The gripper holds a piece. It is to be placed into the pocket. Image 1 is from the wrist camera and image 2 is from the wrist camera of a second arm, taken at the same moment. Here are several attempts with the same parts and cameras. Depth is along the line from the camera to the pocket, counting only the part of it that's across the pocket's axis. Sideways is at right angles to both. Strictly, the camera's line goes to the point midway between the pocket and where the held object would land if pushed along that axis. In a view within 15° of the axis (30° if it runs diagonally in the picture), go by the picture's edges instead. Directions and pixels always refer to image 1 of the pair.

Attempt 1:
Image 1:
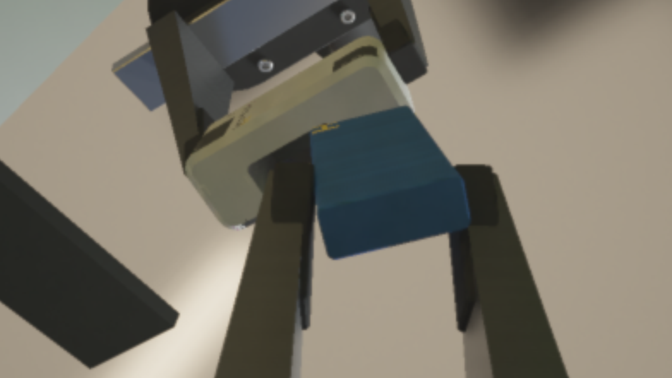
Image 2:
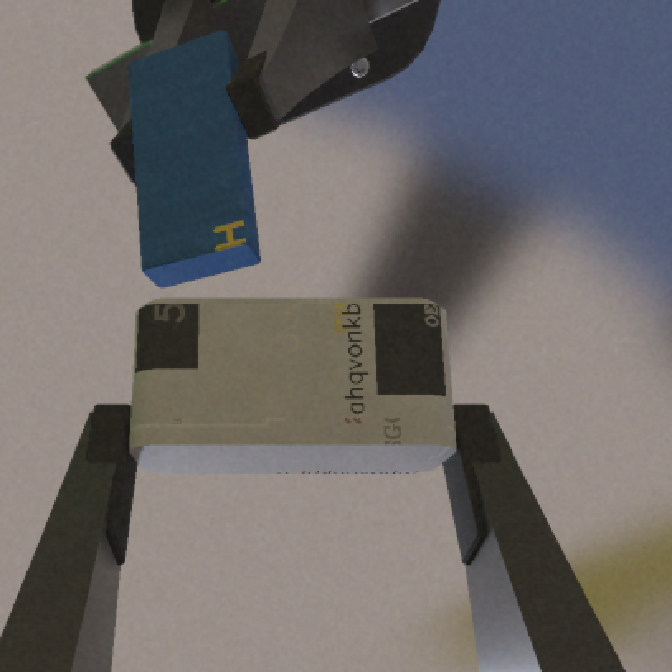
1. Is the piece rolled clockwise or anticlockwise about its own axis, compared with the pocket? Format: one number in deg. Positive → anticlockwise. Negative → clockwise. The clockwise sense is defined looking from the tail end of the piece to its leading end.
-17
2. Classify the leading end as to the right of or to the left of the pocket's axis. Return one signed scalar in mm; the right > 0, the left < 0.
13.9
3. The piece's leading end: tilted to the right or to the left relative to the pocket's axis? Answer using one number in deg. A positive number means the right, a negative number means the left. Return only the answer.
-5
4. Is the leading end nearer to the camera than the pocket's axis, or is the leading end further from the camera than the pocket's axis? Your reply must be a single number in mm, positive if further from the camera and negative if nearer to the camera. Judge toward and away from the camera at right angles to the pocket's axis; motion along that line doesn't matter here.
-11.7
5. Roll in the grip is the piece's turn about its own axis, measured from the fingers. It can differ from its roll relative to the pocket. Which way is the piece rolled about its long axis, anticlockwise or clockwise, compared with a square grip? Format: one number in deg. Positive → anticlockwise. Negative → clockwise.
14
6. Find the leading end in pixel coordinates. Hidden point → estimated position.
(363, 135)
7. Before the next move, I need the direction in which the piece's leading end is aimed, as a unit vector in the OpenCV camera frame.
[-0.06, -0.33, 0.94]
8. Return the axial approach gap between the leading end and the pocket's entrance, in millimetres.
11.6 mm

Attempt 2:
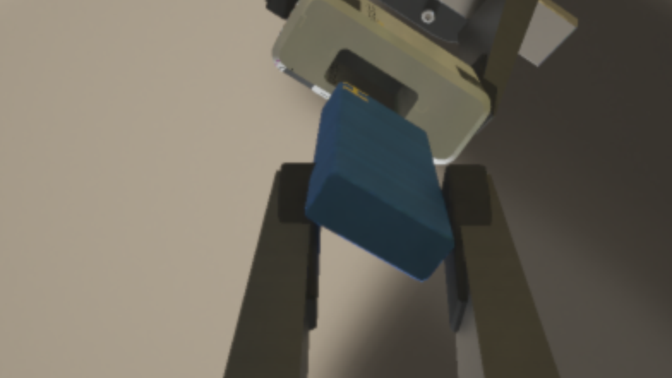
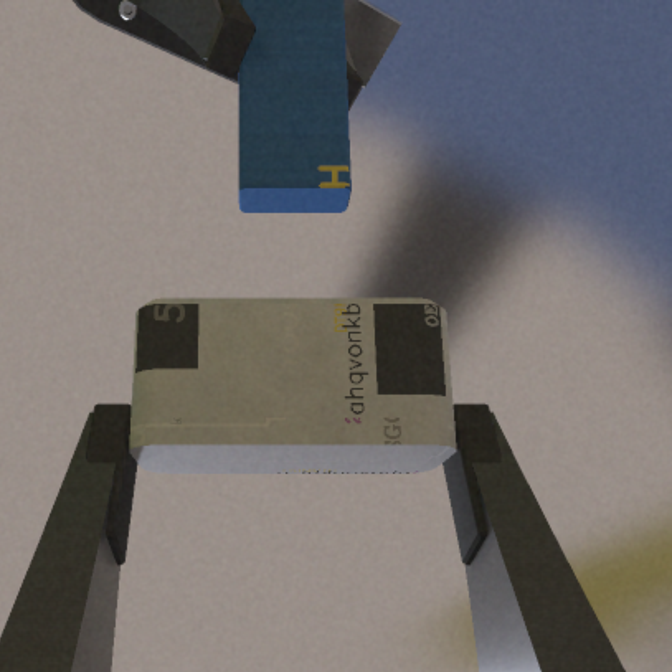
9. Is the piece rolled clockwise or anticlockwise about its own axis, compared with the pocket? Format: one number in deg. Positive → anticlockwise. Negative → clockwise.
0
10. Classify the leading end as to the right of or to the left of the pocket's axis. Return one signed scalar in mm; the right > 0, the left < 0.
0.3
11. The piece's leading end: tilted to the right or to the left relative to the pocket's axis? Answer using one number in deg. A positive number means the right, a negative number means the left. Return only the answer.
0
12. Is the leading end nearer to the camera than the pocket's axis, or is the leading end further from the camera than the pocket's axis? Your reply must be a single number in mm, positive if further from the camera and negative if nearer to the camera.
0.2
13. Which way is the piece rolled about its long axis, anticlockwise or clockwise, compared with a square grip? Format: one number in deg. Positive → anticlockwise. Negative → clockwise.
-32
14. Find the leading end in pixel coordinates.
(374, 123)
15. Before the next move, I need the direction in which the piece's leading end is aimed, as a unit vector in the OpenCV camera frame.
[0.03, -0.42, 0.91]
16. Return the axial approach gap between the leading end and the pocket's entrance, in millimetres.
26.5 mm

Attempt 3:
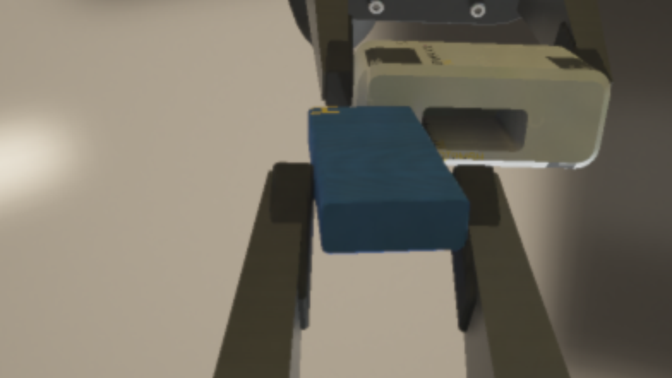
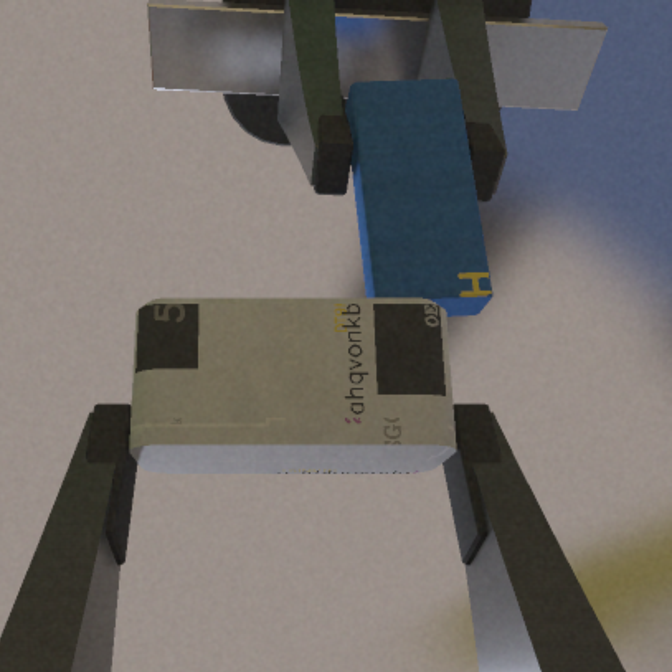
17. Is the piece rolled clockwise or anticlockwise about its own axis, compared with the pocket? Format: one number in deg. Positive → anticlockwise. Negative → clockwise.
2
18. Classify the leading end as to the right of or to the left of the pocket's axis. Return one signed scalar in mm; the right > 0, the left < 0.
-22.0
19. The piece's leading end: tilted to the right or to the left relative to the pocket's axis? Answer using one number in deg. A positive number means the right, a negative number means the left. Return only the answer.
-3
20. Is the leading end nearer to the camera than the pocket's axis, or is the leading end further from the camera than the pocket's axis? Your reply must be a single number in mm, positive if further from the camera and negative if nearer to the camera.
-11.2
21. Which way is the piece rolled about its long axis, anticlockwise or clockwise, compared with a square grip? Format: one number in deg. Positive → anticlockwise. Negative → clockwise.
0
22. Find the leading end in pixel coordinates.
(359, 126)
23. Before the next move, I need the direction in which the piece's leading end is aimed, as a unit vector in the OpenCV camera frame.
[-0.08, -0.40, 0.91]
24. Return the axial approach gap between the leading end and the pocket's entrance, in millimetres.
3.0 mm

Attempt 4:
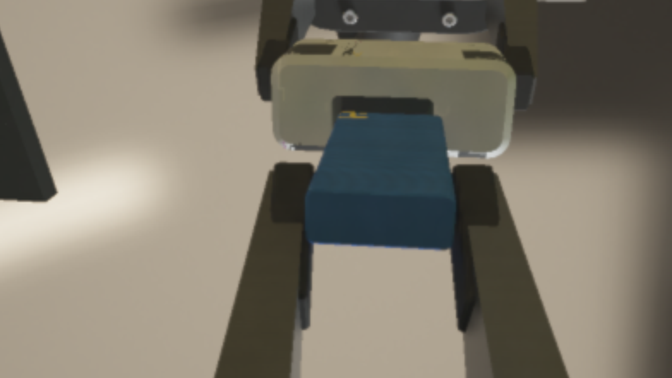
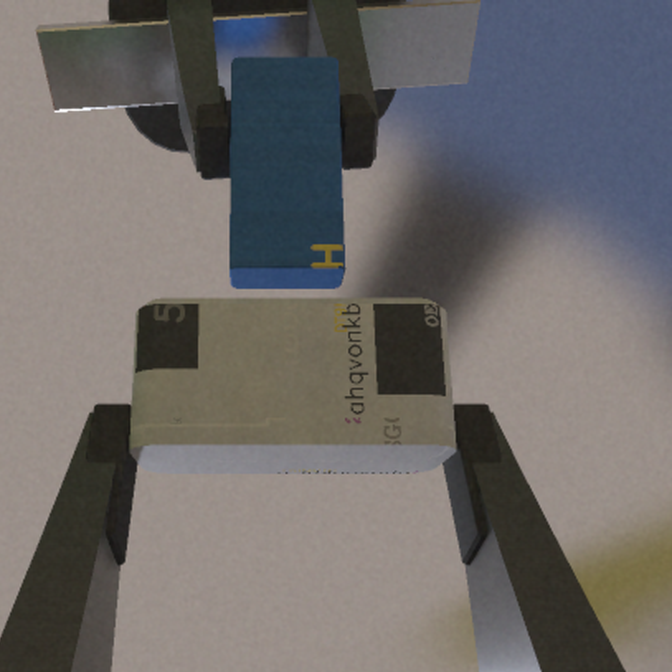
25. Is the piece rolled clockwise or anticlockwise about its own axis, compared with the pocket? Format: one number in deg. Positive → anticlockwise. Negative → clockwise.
0
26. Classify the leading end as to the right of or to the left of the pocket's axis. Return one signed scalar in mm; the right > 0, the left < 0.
1.9
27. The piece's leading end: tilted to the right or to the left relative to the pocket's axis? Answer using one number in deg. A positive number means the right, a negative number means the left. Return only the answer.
0
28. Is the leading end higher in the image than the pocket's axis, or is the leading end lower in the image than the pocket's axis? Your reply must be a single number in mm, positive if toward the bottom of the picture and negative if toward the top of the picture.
0.8
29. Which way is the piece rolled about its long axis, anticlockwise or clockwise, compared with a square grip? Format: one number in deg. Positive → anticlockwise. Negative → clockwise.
0
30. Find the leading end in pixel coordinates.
(389, 133)
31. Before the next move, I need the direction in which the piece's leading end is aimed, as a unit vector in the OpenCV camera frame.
[0.10, -0.34, 0.93]
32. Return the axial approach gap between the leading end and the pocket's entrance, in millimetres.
10.1 mm

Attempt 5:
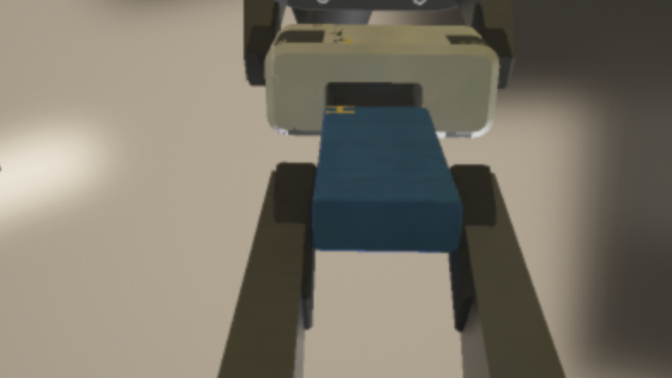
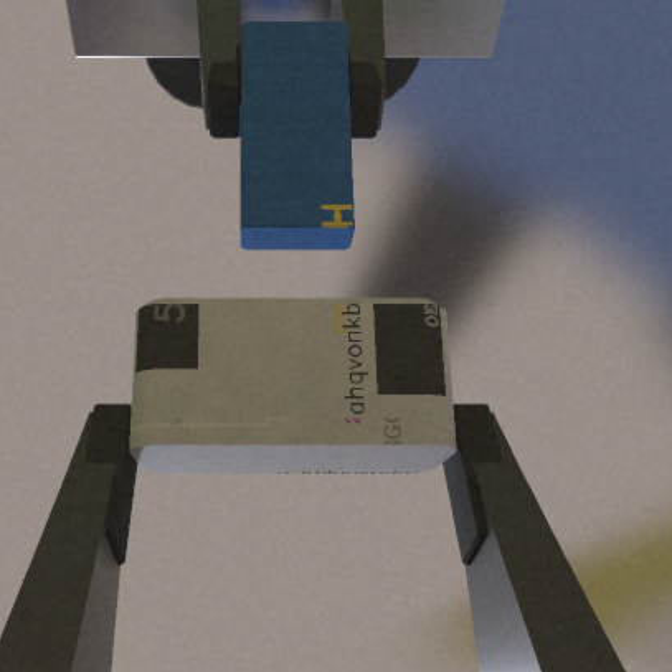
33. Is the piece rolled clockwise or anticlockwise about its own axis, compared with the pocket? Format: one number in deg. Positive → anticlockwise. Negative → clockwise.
0
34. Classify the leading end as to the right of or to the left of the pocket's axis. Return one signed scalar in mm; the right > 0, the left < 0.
0.0
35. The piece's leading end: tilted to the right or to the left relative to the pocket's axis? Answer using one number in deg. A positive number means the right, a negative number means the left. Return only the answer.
0
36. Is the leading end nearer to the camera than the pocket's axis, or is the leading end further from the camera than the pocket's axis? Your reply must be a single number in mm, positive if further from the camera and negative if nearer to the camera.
0.0
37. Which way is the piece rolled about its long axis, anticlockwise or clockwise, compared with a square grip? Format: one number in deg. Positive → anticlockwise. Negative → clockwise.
0
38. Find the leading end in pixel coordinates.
(376, 126)
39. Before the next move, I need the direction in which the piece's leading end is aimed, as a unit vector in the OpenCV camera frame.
[0.01, -0.39, 0.92]
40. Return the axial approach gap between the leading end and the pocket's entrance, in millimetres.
18.1 mm

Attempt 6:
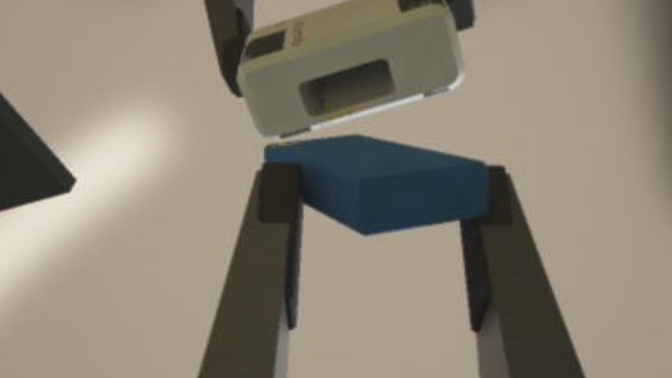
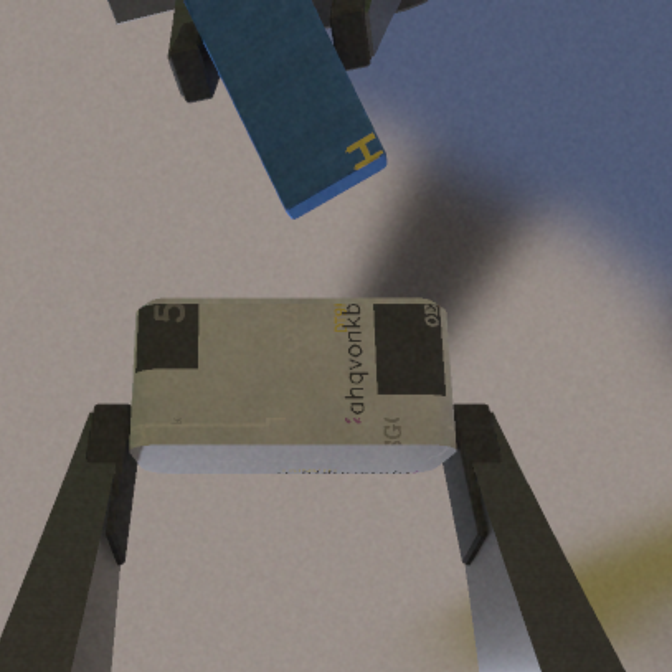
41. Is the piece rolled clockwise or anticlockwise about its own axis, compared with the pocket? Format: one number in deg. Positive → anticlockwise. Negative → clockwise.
-18
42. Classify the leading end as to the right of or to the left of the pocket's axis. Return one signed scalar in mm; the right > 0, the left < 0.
-7.8
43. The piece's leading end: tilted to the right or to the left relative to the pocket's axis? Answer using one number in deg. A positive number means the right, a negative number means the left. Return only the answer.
-21
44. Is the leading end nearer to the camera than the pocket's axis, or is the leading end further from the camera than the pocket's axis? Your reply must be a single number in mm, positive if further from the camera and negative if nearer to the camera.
3.4
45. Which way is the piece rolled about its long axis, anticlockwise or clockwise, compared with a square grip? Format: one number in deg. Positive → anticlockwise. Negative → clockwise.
4
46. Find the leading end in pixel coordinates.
(314, 159)
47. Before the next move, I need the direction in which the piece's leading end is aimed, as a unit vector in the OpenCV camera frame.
[-0.38, -0.16, 0.91]
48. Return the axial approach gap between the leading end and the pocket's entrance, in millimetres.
30.1 mm
